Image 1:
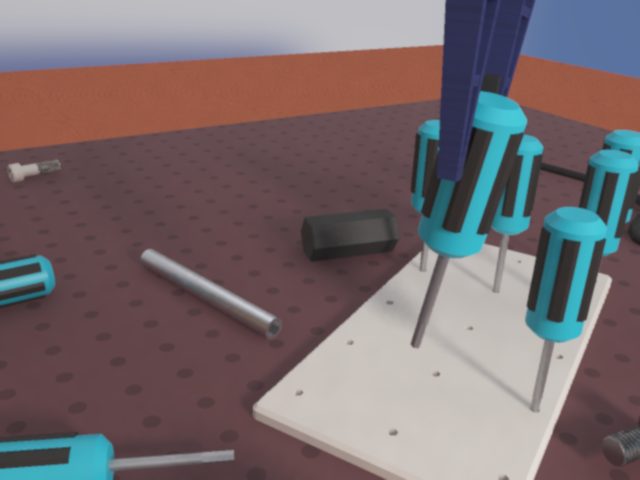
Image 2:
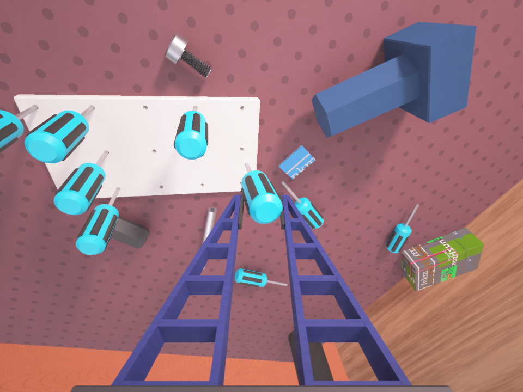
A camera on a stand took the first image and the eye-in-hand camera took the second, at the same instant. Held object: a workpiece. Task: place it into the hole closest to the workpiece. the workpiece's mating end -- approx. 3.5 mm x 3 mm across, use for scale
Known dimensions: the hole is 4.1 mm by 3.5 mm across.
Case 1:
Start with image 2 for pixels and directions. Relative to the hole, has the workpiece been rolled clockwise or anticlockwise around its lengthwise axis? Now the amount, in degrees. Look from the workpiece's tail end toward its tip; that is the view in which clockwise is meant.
Can't tell exactly from this view: somewhere between 7° clockwise and 27° anticlockwise. A closer look or another angle would help.
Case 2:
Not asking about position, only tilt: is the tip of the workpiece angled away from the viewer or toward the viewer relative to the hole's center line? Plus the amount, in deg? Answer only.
Away, 9°
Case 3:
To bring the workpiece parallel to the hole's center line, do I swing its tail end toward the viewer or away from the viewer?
Away
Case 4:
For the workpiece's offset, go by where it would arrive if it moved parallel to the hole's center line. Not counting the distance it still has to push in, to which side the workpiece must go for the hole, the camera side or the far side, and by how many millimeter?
To the far side, 4.4 mm.
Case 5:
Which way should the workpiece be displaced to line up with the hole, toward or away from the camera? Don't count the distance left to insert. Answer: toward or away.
away
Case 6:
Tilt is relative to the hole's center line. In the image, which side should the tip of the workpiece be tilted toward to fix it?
Right
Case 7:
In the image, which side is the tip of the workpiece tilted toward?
Left
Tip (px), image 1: (415, 345)
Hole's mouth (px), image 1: (392, 432)
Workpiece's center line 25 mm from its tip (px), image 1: (435, 282)
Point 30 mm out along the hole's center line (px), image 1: (400, 360)
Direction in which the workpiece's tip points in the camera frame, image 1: [-0.18, 0.84, 0.51]
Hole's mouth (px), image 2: (241, 149)
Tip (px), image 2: (246, 164)
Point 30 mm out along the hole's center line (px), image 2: (245, 164)
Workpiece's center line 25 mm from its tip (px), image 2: (251, 174)
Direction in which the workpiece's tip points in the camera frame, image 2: [-0.19, -0.43, 0.88]
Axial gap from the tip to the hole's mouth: 37.5 mm
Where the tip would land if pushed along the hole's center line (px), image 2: (241, 144)
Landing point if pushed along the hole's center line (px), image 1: (404, 436)
